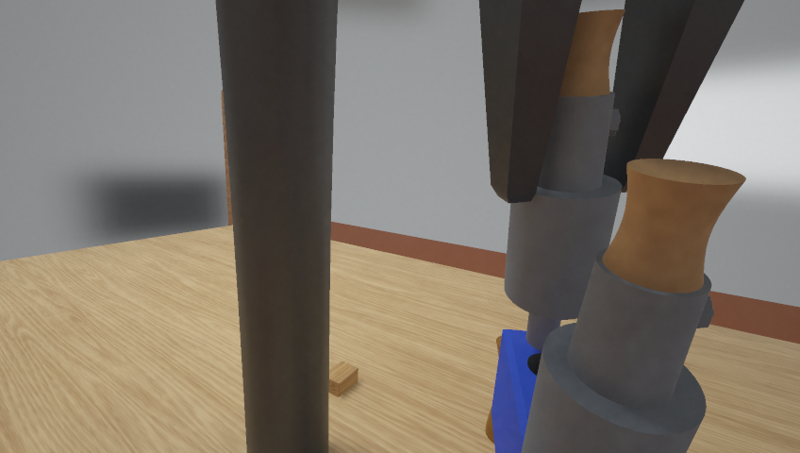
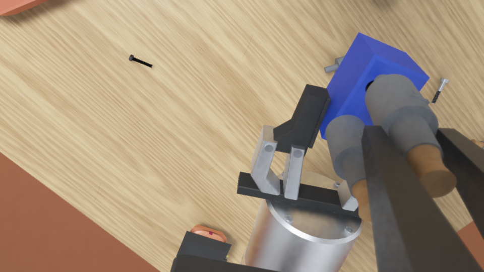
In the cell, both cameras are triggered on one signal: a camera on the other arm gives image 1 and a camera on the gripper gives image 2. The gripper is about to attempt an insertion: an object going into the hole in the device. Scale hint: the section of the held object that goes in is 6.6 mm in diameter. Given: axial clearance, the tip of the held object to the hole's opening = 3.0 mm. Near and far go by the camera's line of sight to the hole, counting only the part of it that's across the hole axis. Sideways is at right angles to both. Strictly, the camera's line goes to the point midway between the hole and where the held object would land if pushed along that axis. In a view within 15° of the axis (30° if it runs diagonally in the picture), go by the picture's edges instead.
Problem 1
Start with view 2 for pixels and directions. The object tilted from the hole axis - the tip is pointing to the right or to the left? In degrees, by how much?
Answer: Right, 2°
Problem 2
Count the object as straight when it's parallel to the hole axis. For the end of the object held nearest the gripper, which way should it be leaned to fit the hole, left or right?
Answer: right
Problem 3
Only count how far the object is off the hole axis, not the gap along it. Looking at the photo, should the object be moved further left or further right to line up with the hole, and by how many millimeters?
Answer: Further left, 4 mm
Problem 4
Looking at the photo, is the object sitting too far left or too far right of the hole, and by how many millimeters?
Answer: Too far right, 4 mm
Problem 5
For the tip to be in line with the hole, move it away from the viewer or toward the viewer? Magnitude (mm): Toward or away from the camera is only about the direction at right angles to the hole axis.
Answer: Away, 3 mm
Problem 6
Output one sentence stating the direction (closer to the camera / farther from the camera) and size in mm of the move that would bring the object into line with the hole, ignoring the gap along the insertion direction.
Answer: Move it 3 mm farther from the camera.
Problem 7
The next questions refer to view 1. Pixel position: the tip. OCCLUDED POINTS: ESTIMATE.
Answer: (541, 340)
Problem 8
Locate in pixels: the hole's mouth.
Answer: (545, 366)
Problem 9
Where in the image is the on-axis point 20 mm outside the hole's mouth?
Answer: (561, 290)
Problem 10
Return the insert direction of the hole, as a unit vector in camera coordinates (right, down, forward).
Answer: [0.01, 0.91, 0.41]
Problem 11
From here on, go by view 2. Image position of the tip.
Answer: (381, 81)
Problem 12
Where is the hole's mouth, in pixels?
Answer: (374, 88)
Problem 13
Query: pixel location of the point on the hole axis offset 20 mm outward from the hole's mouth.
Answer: (387, 110)
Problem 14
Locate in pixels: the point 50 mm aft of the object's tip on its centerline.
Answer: (419, 151)
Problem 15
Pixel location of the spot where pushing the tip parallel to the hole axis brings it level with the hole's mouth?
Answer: (379, 78)
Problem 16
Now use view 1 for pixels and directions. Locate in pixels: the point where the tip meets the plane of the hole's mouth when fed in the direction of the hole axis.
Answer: (539, 350)
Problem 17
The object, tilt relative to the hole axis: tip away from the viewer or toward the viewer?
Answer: Away
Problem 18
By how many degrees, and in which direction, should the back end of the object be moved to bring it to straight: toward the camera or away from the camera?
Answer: 2°, away from the camera
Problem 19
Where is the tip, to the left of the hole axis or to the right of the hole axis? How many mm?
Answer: Left, 2 mm
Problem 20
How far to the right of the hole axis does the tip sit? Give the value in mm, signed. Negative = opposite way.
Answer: -2
